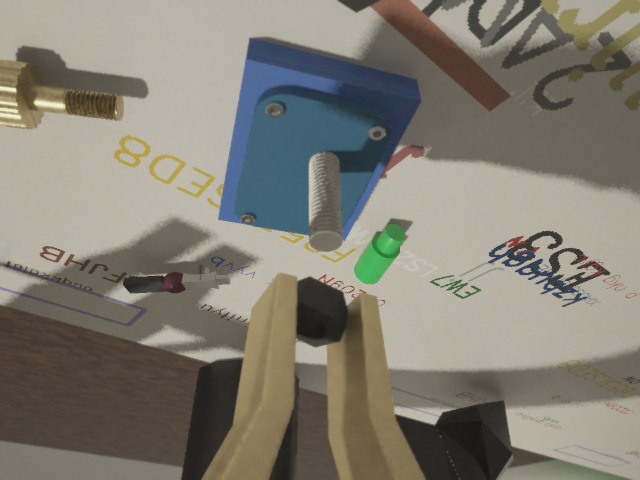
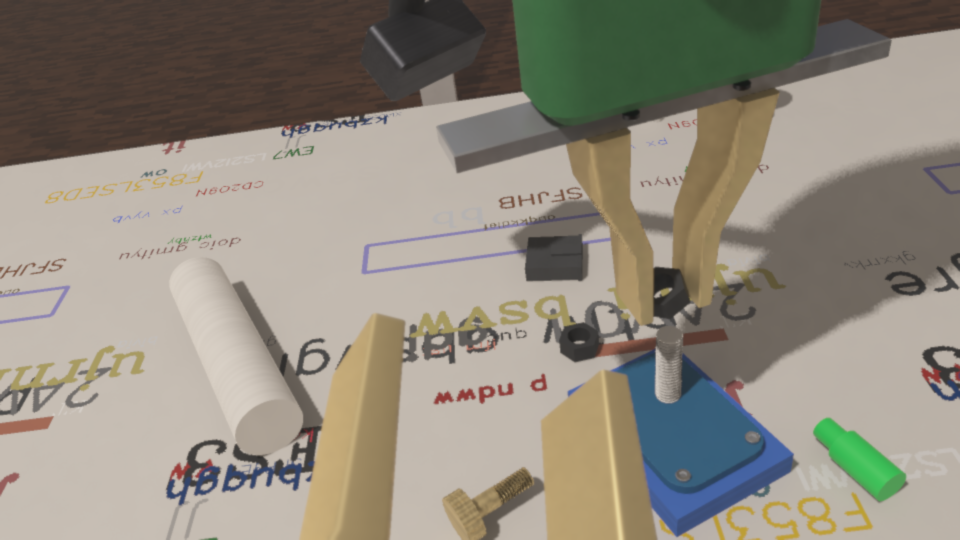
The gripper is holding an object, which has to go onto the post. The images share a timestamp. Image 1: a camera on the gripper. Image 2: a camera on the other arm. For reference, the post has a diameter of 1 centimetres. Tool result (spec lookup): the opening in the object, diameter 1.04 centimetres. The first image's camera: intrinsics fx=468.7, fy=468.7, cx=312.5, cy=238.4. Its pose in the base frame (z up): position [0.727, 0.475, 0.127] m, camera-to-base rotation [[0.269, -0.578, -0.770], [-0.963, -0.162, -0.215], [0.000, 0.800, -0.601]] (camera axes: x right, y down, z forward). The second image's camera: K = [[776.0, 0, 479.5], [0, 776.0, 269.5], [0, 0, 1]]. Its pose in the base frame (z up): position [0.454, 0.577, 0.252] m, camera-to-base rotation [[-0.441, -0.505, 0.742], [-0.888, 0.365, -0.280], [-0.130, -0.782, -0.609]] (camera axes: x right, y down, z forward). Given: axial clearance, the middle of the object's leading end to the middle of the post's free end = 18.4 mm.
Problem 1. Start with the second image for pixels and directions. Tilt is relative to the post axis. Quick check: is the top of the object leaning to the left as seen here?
Yes.
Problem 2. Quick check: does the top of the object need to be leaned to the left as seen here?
No.
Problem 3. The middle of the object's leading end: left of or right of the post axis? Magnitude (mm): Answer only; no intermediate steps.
left, 1.3 mm
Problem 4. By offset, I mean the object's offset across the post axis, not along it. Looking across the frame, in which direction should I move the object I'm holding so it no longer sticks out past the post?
To the right.
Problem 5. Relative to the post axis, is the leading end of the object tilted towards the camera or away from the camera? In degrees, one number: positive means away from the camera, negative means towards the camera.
11
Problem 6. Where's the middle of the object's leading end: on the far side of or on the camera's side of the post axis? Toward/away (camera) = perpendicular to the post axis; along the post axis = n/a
camera's side
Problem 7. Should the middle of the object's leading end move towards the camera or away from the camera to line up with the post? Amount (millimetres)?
away, 2.0 mm
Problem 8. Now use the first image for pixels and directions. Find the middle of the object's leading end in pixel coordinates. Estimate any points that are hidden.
(317, 299)
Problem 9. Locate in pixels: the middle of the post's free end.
(325, 242)
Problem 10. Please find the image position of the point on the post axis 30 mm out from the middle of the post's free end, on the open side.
(328, 340)
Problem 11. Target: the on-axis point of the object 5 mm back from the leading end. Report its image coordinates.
(311, 314)
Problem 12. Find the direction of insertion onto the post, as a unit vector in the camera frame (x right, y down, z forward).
[0.00, -0.80, 0.60]
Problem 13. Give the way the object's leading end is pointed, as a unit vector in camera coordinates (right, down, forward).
[0.33, -0.67, 0.67]
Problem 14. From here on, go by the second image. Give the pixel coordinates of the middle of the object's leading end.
(666, 299)
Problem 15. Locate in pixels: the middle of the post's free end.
(669, 334)
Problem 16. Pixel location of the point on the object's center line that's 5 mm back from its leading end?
(662, 291)
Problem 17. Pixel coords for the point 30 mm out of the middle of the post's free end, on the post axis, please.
(671, 270)
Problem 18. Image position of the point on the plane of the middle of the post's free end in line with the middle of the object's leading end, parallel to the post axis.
(665, 337)
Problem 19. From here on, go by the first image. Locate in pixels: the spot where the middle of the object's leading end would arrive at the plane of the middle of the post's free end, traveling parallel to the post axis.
(317, 243)
